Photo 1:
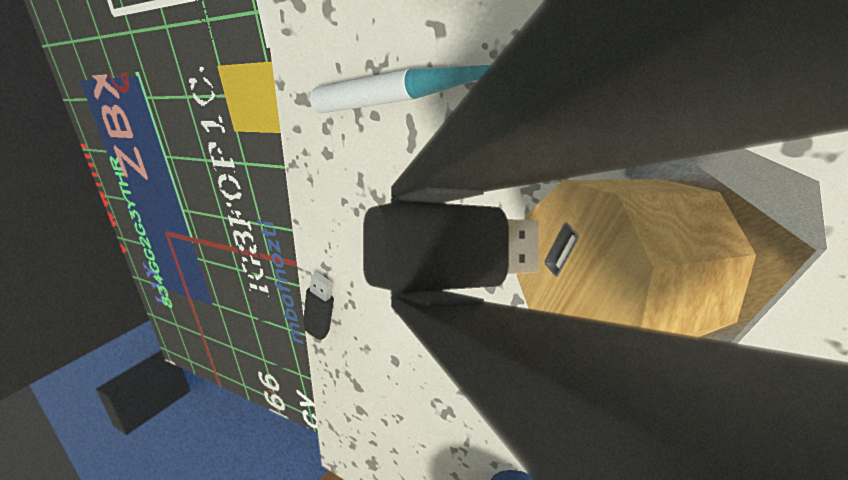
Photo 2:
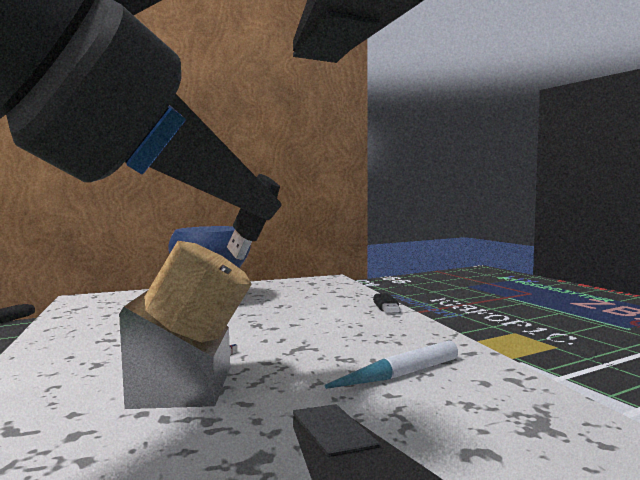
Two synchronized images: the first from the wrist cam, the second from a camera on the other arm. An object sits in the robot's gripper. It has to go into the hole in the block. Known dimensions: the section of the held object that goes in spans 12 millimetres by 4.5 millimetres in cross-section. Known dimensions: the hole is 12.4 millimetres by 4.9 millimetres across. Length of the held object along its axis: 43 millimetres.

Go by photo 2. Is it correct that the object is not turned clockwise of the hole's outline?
Yes
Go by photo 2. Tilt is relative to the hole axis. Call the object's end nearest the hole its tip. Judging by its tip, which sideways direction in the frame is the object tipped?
Right
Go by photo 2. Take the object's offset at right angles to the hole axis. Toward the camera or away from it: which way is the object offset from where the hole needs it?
Toward
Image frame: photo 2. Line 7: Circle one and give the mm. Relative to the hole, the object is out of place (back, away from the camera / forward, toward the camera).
Forward, toward the camera, 2.0 mm
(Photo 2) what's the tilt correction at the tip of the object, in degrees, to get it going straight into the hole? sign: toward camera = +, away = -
+9°
